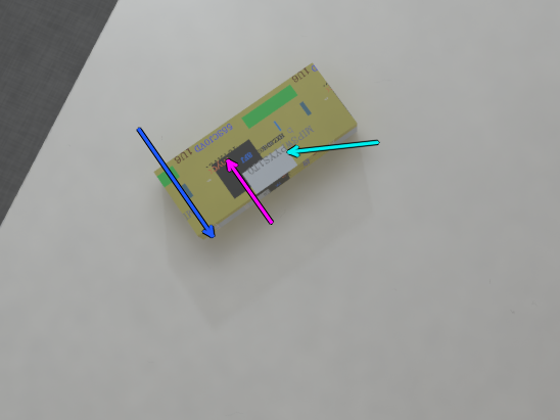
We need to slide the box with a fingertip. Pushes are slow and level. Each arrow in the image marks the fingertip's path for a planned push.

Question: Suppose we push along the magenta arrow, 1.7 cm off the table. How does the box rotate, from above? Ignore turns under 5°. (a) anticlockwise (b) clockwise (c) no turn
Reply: b
